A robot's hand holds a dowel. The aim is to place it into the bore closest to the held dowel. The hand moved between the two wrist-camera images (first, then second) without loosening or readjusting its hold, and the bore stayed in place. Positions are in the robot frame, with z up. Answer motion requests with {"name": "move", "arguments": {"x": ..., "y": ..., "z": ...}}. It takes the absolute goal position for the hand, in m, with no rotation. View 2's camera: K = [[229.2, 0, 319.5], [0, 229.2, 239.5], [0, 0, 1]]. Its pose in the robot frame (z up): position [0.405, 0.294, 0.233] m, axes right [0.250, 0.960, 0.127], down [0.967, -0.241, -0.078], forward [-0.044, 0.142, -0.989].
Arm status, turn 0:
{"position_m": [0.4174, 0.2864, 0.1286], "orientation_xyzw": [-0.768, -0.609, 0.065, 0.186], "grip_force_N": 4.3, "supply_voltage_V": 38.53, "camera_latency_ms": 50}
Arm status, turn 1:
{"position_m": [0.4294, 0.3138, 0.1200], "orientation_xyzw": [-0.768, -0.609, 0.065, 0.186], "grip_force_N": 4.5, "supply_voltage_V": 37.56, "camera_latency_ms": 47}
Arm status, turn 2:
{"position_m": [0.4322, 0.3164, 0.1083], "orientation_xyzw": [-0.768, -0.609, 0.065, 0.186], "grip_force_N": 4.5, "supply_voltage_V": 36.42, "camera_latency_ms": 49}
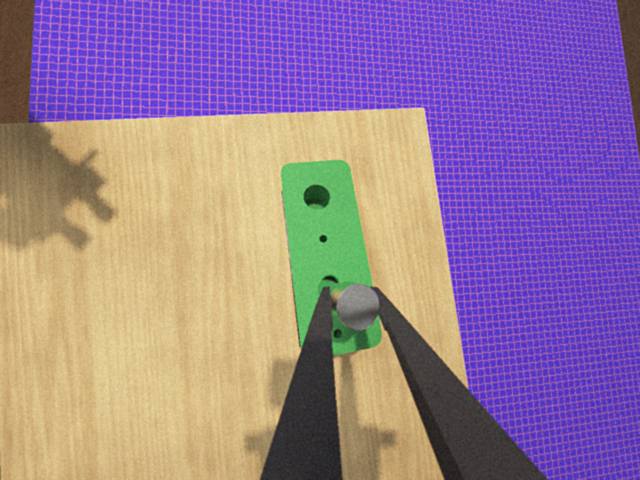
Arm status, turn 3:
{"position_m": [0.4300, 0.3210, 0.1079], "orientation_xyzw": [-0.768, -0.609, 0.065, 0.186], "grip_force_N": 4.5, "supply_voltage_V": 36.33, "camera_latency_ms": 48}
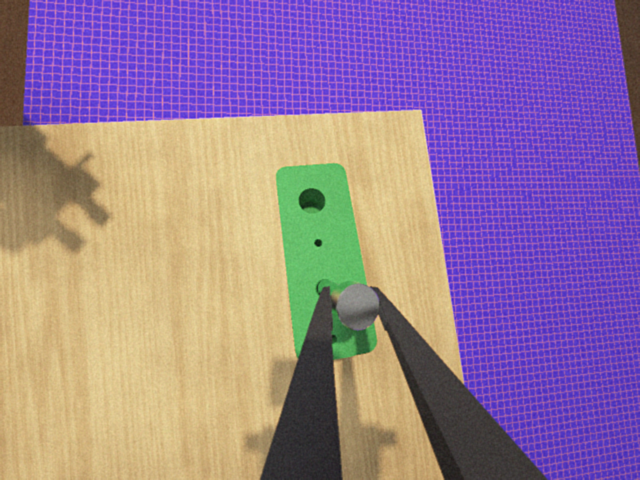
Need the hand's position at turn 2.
[0.4322, 0.3164, 0.1083]

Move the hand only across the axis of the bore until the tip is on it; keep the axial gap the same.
{"name": "move", "arguments": {"x": 0.4304, "y": 0.3203, "z": 0.1080}}
